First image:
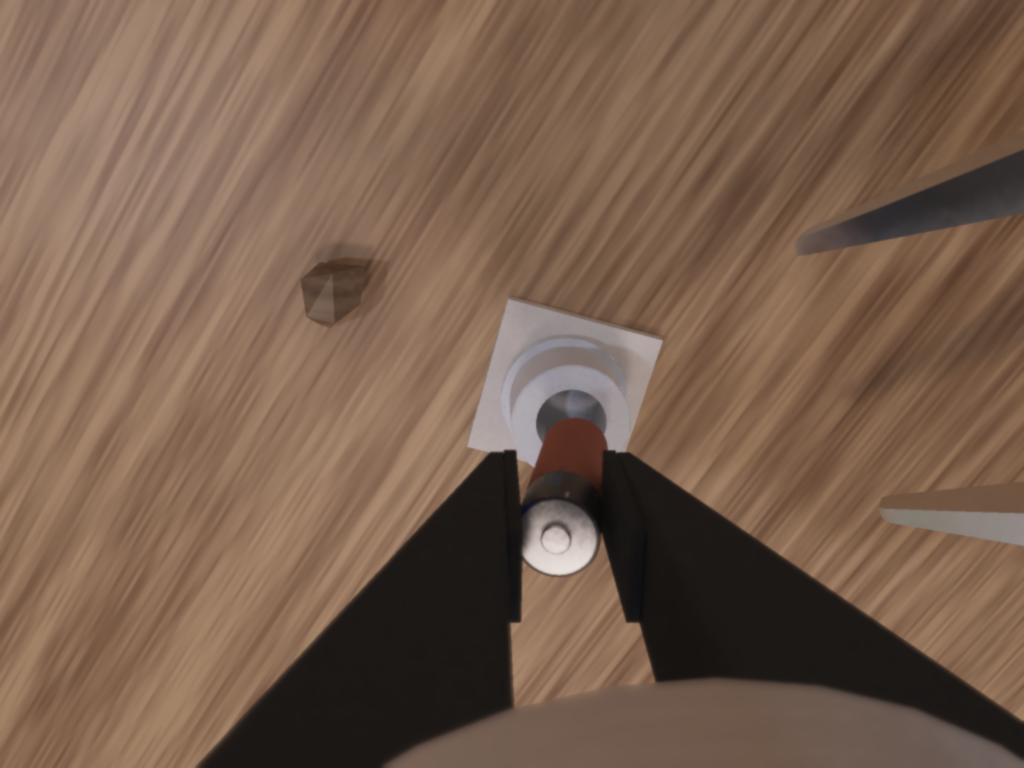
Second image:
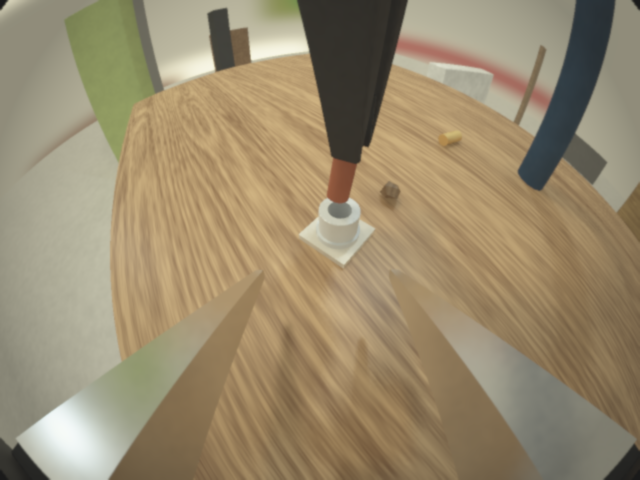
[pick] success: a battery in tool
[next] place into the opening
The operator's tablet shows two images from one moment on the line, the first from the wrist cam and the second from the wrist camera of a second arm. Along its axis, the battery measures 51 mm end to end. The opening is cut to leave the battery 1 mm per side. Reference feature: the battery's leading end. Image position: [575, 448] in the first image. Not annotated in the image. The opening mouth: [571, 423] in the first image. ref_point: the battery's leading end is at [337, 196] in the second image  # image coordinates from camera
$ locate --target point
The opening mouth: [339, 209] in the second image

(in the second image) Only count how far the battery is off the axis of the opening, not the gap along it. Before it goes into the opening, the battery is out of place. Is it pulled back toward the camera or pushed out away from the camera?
Pushed out
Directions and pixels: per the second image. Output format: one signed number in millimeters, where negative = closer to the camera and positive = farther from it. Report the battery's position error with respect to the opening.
1
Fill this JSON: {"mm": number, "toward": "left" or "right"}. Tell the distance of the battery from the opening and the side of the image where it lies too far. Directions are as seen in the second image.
{"mm": 2, "toward": "left"}
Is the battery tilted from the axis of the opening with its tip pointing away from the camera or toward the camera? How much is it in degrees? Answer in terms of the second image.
8° toward
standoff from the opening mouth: 11 mm
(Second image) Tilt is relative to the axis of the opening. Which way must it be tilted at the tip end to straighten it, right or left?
right
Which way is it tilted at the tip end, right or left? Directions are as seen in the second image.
left
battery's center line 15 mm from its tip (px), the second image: [341, 176]
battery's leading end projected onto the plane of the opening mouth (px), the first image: [570, 432]
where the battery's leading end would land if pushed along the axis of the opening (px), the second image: [336, 208]
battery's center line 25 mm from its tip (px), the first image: [567, 486]
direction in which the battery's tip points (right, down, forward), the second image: [-0.12, 0.69, 0.71]
